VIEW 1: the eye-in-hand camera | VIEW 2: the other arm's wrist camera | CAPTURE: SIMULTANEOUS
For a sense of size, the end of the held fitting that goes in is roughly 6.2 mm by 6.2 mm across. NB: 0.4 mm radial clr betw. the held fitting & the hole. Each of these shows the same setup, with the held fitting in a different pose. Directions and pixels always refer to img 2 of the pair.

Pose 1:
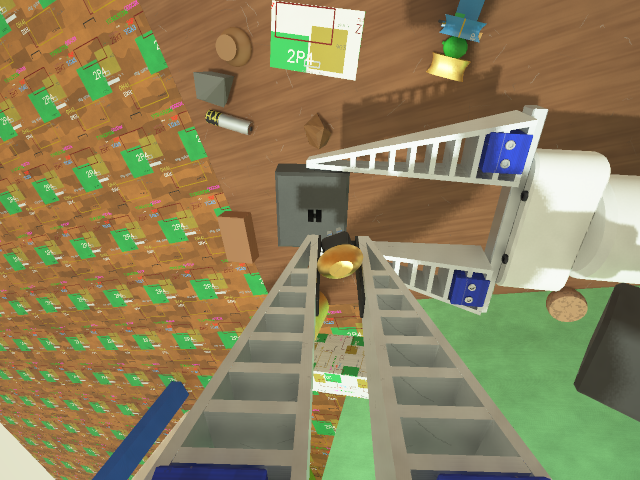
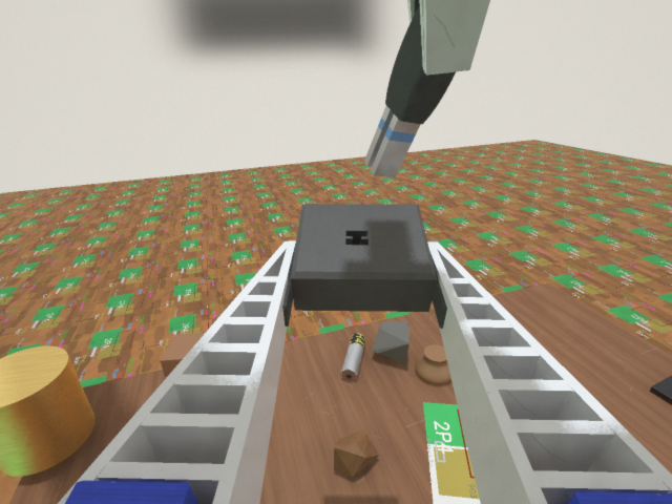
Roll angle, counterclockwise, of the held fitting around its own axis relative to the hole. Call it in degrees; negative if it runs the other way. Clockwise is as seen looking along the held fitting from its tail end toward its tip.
21
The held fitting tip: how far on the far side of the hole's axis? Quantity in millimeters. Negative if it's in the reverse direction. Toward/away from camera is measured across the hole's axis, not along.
-9.8
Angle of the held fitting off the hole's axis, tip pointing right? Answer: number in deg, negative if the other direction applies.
-18
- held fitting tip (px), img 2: x=379, y=169
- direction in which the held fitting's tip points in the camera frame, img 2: [-0.29, 0.71, 0.64]
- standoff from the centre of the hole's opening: 30.4 mm

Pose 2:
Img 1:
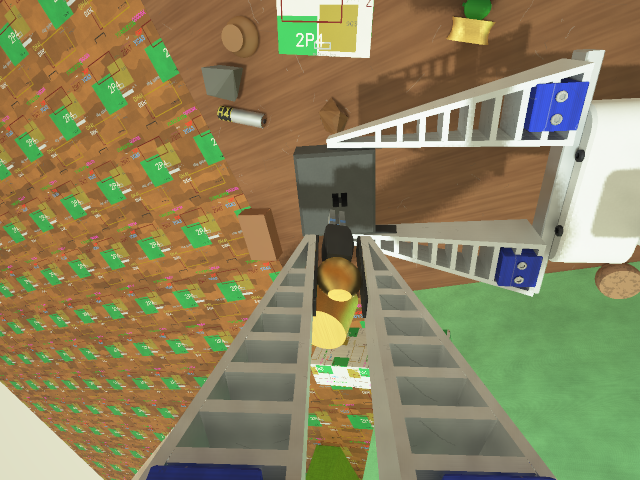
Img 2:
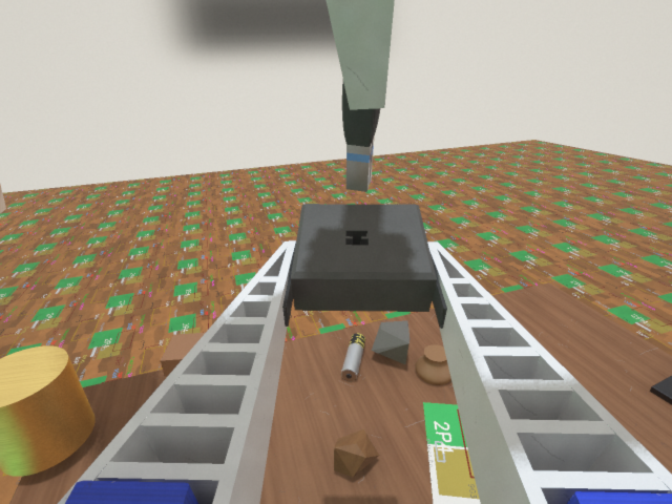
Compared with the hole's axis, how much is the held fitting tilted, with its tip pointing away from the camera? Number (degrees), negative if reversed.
1
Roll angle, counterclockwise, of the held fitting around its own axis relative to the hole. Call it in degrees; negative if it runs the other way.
-13
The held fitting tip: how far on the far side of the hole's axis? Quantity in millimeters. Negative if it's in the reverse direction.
2.0
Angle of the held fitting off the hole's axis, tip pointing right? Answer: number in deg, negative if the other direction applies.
-1
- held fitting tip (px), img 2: x=358, y=185
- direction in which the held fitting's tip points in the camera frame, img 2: [0.00, 0.73, 0.69]
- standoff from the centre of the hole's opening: 18.2 mm

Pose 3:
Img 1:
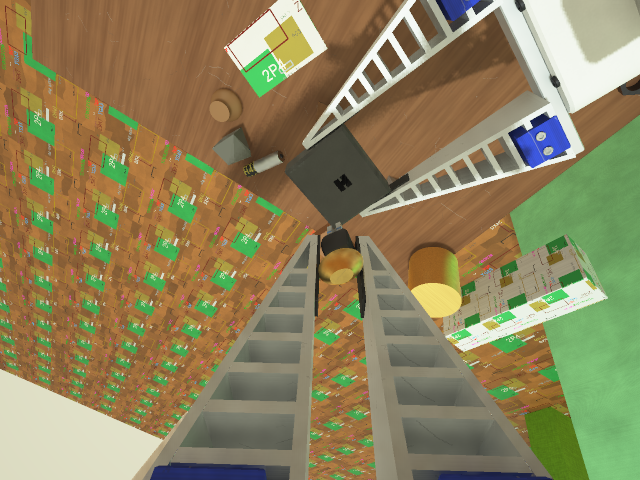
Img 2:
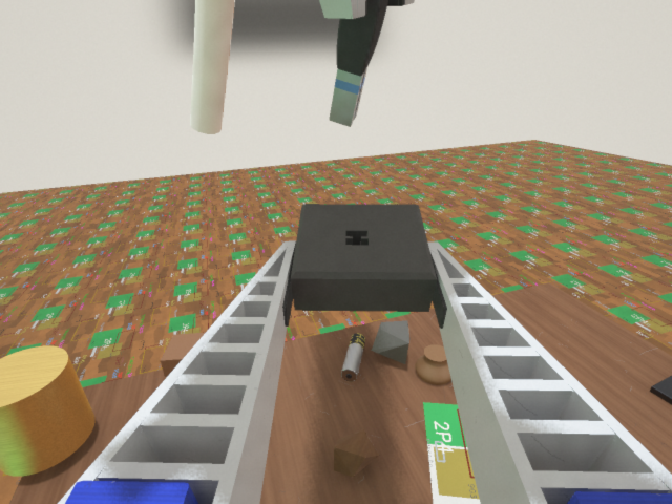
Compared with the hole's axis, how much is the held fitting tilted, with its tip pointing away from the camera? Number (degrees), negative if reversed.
8
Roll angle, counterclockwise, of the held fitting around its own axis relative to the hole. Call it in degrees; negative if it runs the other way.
-15
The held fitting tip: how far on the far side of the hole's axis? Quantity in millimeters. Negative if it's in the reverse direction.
8.9
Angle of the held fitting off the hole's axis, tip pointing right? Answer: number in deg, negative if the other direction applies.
-10
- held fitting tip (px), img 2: x=342, y=118
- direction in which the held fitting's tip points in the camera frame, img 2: [-0.16, 0.62, 0.77]
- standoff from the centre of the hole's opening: 35.2 mm
